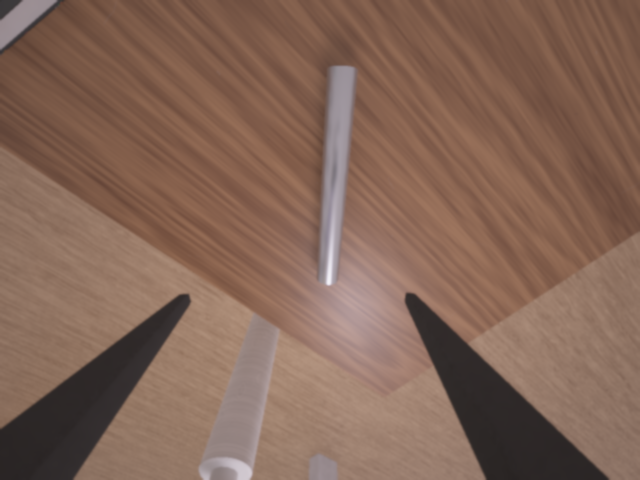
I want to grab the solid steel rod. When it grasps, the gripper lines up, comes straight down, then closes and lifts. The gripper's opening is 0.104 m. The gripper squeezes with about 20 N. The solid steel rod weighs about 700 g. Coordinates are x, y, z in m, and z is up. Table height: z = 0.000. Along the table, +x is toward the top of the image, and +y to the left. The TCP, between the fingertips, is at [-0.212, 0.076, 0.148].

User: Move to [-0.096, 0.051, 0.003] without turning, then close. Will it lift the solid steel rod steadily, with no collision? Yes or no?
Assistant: No
